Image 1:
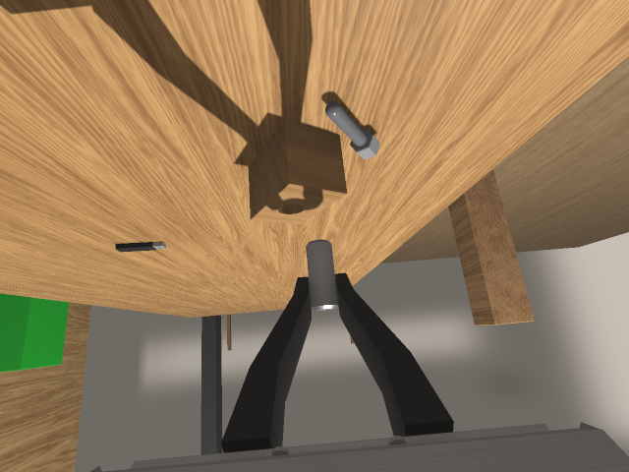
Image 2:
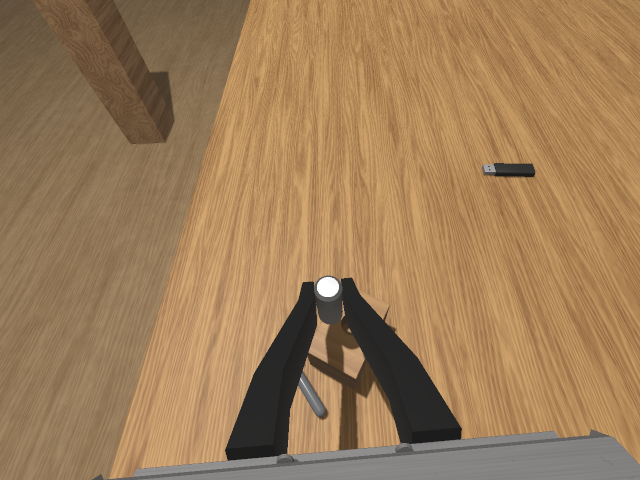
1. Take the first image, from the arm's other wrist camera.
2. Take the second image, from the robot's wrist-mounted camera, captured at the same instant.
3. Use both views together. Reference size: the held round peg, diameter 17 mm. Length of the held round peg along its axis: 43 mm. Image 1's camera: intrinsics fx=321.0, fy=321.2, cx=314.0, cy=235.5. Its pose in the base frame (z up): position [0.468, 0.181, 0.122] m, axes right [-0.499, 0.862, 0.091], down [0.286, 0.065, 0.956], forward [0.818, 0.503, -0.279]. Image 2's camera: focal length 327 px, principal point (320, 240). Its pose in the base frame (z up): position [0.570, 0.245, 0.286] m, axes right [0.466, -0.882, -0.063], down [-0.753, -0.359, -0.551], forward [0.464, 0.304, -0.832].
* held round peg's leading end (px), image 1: (318, 242)
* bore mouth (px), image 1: (291, 209)
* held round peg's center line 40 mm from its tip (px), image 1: (324, 304)
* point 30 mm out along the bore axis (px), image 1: (294, 252)
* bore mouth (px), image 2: (352, 323)
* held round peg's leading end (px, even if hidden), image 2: (330, 313)
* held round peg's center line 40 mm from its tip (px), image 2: (328, 289)
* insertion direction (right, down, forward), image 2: [0.06, 0.55, 0.83]
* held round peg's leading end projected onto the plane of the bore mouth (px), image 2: (331, 325)
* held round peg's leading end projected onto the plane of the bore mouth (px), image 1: (315, 207)
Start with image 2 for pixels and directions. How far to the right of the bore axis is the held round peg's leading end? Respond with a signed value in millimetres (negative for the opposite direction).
-16.0
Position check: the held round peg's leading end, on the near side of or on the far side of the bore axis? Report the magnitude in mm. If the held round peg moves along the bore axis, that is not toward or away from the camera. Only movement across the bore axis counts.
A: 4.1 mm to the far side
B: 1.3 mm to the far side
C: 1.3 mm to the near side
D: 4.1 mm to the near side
C
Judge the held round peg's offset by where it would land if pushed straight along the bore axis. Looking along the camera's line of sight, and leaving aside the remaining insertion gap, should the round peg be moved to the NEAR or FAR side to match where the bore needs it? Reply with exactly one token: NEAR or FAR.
FAR
